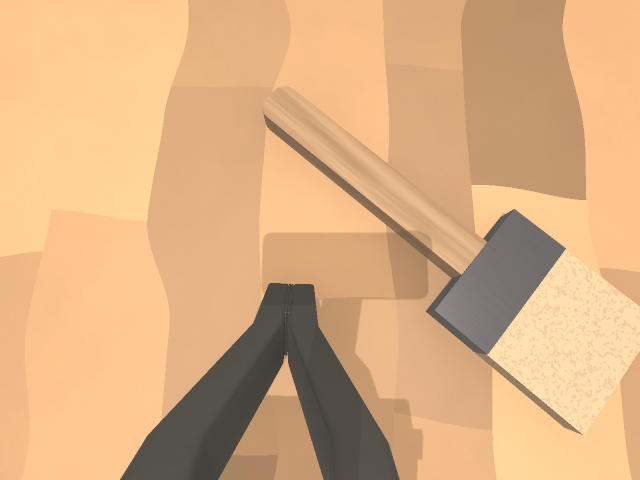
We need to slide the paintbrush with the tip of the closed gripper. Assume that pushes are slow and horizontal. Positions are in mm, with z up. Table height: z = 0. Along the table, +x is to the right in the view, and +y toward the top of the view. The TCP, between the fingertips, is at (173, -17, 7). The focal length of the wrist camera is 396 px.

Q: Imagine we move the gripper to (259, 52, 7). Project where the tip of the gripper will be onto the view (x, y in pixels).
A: (484, 149)

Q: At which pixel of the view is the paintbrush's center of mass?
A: (471, 262)

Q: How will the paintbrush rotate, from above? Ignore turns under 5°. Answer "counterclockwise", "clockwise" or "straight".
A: clockwise
